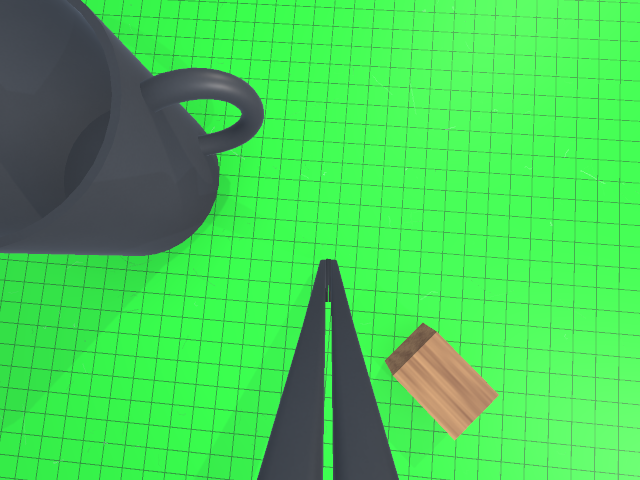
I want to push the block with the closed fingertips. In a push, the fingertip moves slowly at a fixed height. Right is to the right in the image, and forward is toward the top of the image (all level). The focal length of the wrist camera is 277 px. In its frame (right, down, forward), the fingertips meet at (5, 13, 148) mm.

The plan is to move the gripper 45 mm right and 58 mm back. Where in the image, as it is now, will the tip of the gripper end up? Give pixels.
(415, 377)

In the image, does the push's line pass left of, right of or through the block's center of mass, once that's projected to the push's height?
Left of it

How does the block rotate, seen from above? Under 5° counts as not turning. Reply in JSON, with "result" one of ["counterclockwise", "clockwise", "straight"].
{"result": "counterclockwise"}
